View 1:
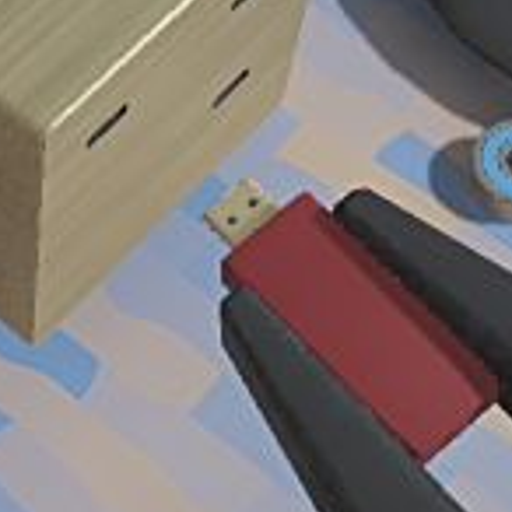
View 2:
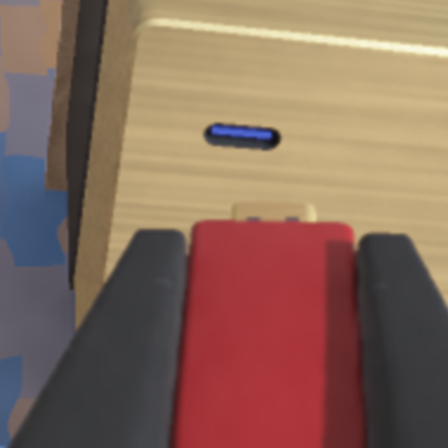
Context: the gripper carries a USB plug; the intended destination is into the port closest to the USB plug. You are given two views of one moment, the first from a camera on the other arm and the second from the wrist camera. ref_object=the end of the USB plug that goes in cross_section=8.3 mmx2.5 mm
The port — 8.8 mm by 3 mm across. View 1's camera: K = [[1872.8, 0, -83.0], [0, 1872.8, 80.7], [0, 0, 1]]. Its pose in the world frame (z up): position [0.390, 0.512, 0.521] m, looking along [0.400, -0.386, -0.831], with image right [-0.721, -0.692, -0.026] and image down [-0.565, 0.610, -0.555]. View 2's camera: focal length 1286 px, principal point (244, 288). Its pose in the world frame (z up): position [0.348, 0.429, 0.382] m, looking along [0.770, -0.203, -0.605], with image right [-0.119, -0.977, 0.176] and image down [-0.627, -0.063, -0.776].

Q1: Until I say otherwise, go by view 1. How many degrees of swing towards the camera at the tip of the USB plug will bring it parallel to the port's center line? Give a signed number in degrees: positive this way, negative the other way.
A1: 3

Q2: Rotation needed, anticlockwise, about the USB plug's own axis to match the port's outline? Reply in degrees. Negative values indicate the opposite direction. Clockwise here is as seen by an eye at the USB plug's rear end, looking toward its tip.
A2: -10

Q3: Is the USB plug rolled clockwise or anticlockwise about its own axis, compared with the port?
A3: anticlockwise

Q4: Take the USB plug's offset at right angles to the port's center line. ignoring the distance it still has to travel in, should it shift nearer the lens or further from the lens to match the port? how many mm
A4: further from the lens, 3.3 mm

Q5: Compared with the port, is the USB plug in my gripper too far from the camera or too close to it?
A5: It's too close to the camera.
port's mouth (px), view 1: (107, 125)
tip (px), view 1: (224, 197)
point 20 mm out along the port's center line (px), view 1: (224, 214)
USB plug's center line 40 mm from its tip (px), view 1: (455, 428)
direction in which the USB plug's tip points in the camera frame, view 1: [-0.61, -0.66, 0.44]
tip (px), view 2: (272, 211)
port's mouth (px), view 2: (242, 136)
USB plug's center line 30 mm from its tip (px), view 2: (268, 427)
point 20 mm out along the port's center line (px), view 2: (266, 245)
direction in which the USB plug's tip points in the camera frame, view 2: [0.03, -0.62, 0.78]
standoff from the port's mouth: 19.4 mm
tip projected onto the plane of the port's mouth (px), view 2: (248, 107)
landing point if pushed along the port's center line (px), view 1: (108, 110)
